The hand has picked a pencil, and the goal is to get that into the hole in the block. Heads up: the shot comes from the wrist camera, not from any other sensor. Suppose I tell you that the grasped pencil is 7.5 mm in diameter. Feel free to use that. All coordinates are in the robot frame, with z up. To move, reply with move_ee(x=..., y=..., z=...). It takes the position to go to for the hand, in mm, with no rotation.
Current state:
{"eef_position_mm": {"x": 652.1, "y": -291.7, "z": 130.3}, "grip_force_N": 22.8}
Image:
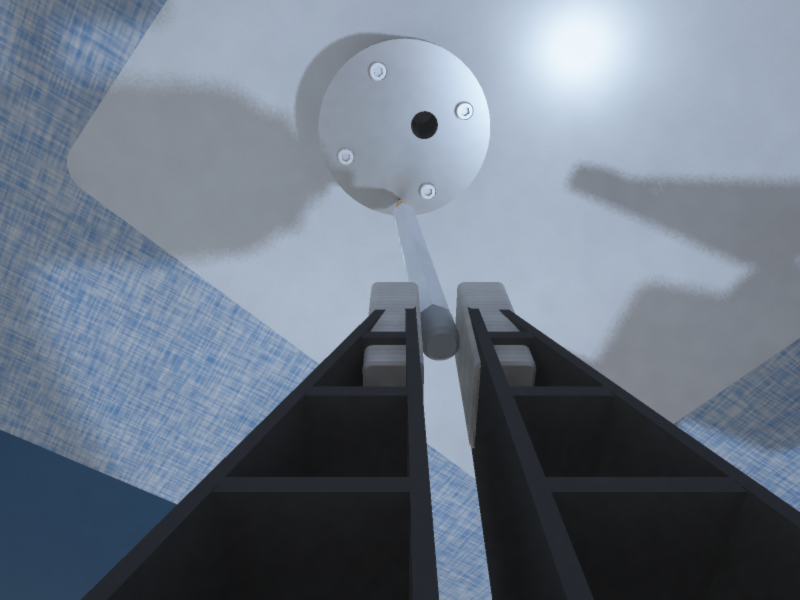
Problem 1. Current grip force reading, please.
22.8 N
